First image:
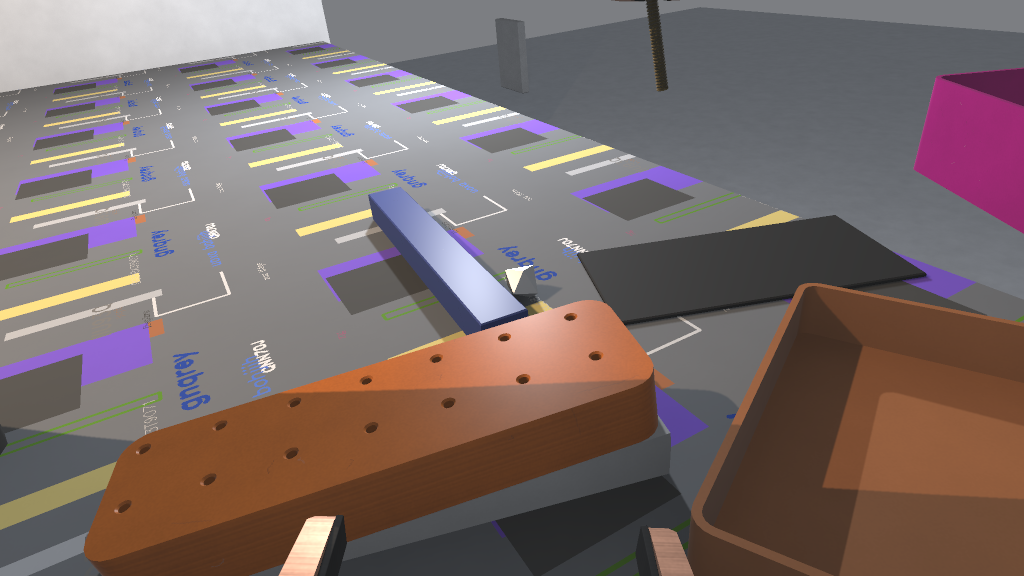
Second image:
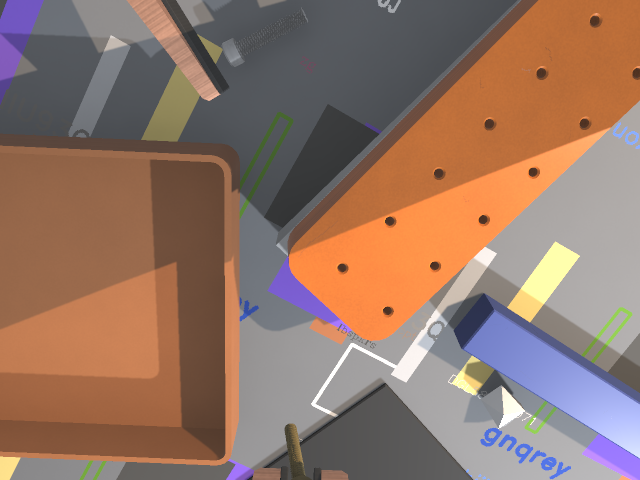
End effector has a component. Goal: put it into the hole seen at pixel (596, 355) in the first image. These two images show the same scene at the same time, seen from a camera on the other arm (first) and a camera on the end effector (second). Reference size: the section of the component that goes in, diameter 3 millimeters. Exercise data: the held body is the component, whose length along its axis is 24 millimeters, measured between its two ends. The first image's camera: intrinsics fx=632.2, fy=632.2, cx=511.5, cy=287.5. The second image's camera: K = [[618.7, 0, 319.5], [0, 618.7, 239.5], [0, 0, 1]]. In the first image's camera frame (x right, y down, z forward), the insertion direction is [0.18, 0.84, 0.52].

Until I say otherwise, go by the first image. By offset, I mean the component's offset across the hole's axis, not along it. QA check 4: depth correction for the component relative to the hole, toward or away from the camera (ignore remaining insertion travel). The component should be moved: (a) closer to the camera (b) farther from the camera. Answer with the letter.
a

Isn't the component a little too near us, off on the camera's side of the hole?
No

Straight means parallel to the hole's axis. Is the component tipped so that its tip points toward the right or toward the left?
Its tip points toward the right.

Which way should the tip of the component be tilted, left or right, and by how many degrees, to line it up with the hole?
Left, 3.2 degrees

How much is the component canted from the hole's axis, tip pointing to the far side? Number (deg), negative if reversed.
-2.7

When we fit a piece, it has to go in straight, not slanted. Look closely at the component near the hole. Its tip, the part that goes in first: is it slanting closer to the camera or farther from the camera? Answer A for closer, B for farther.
A
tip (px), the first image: (662, 89)
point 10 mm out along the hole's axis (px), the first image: (592, 329)
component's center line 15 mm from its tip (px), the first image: (654, 25)
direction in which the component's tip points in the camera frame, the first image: [0.23, 0.85, 0.46]
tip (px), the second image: (290, 428)
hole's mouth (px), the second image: (342, 268)
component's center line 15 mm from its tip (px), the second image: (297, 467)
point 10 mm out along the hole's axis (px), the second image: (345, 277)
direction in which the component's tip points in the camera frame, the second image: [-0.14, -0.26, 0.95]
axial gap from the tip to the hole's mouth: 75.1 mm
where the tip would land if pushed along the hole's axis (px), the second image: (285, 313)
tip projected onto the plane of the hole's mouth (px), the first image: (677, 335)

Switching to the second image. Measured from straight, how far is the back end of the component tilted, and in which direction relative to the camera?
1.8°, away from the camera

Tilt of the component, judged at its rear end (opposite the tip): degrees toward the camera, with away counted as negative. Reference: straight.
-1.8°
